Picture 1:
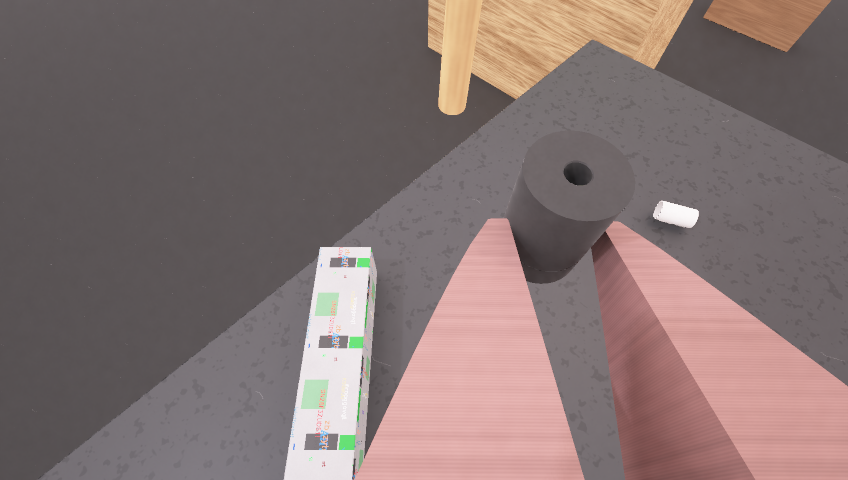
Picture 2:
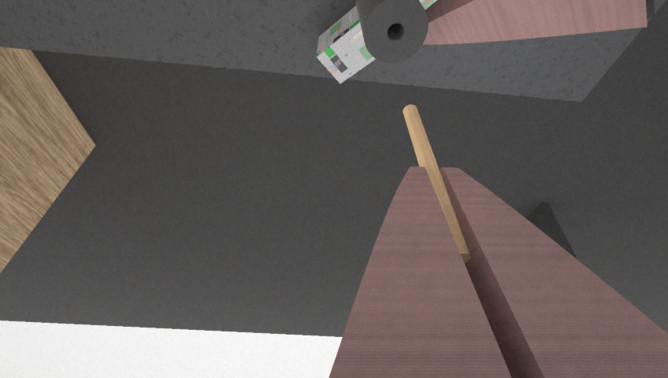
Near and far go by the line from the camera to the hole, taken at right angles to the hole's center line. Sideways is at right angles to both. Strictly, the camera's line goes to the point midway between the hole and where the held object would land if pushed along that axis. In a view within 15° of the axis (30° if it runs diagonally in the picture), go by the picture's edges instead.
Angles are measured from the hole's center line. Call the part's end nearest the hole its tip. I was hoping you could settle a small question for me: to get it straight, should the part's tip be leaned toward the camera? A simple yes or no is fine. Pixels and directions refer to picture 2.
Yes
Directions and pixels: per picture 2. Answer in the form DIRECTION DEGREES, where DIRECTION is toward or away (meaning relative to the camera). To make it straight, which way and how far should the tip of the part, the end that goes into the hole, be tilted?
toward 2
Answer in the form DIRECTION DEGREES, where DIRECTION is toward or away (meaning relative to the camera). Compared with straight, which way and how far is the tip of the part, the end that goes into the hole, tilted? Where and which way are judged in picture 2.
away 2
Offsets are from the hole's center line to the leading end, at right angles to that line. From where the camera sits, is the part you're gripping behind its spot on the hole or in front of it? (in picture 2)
Behind
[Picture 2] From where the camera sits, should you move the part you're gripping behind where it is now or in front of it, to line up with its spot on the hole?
In front
